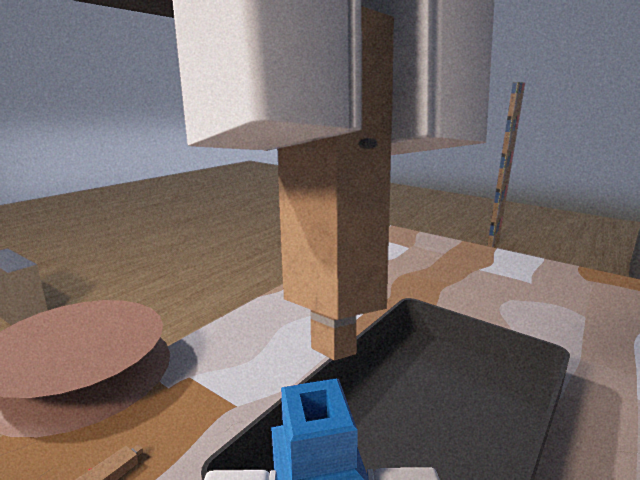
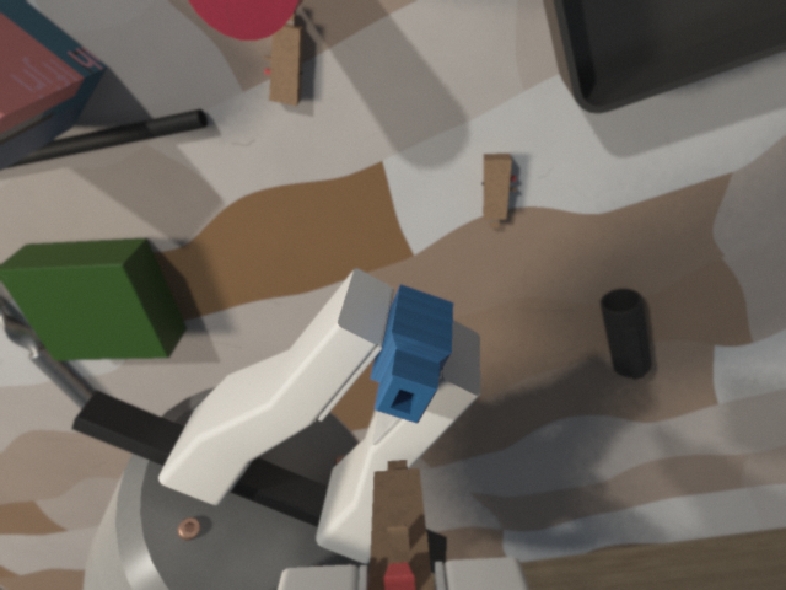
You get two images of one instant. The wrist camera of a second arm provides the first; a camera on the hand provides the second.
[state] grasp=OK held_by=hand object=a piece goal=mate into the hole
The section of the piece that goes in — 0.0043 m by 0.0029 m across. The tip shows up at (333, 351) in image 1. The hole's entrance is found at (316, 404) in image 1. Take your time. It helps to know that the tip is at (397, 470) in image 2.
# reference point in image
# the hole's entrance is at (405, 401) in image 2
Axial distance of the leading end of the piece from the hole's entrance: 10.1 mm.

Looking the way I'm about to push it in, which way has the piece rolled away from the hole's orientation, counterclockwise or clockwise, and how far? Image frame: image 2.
Counterclockwise, 23°.

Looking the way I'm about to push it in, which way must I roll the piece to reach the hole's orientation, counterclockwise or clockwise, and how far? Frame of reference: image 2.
Clockwise, 23°.

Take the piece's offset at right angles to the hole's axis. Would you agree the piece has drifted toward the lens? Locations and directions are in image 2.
No

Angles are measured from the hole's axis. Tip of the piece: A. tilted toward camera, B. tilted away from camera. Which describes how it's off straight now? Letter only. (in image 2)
B

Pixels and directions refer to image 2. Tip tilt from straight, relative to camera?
14° away from the camera.

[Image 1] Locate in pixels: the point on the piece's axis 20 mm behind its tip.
(331, 163)

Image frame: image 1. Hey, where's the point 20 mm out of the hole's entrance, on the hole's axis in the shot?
(313, 254)

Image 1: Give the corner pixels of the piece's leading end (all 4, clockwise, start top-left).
(310, 348), (332, 343), (356, 354), (334, 360)

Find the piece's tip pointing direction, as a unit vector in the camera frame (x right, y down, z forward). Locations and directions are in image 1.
[0.01, 1.00, 0.08]

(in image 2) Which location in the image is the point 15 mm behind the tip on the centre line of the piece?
(401, 557)

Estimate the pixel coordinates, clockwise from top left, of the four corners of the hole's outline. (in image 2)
(399, 389), (420, 395), (410, 414), (389, 407)

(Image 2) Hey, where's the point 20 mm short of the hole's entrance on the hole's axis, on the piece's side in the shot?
(390, 518)

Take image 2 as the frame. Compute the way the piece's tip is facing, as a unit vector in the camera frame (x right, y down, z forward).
[-0.03, -0.39, 0.92]

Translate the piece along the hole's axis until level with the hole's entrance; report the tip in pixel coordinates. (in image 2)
(404, 418)

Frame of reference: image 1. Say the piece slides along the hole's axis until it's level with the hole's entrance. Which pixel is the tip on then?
(333, 425)

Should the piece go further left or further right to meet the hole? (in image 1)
left

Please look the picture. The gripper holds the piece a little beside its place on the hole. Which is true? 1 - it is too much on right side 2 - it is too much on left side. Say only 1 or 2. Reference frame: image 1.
1
